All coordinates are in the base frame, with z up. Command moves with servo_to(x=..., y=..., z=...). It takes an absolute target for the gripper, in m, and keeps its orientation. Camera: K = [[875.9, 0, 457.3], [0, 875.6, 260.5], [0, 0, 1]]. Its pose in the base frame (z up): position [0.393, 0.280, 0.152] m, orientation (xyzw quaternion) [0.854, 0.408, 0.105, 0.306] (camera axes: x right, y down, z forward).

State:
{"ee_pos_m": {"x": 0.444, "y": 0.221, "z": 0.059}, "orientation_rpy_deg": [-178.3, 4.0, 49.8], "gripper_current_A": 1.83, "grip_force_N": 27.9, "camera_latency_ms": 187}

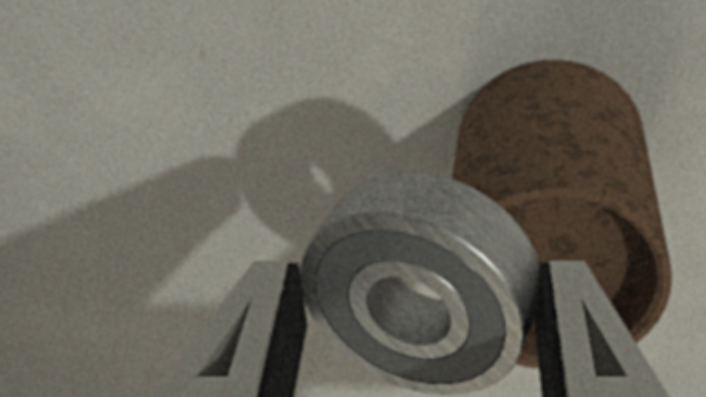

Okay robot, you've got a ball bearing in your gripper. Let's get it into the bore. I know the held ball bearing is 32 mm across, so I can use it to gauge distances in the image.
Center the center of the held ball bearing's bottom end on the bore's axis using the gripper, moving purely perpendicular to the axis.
servo_to(x=0.464, y=0.227, z=0.059)

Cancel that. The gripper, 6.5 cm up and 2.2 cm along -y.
servo_to(x=0.444, y=0.199, z=0.124)
